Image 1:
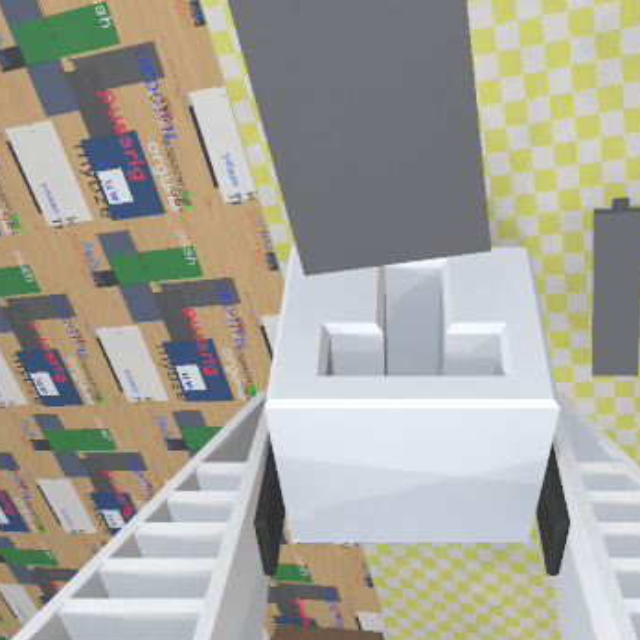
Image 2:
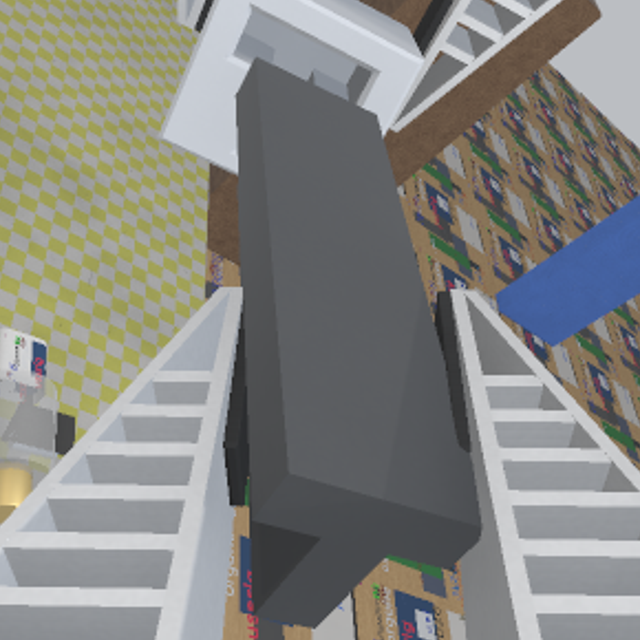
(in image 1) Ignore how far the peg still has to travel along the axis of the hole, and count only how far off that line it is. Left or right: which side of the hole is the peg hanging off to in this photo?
left

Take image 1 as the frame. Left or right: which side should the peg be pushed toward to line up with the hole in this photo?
right

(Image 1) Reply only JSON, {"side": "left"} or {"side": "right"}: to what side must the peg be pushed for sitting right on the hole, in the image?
{"side": "right"}

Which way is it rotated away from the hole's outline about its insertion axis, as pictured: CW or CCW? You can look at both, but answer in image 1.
CW

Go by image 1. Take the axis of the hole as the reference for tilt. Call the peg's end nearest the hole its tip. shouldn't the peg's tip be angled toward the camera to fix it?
no

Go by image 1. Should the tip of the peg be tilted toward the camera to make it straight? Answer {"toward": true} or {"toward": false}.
{"toward": false}

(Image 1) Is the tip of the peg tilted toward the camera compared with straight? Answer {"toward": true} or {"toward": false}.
{"toward": true}

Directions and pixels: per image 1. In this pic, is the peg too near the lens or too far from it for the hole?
Too far

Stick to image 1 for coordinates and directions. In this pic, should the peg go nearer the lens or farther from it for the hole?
Nearer

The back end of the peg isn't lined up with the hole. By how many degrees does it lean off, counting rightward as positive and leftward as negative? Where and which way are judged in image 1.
-9.7°

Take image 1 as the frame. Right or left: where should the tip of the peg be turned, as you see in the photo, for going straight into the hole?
left

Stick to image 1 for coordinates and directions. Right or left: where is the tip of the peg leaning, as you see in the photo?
right
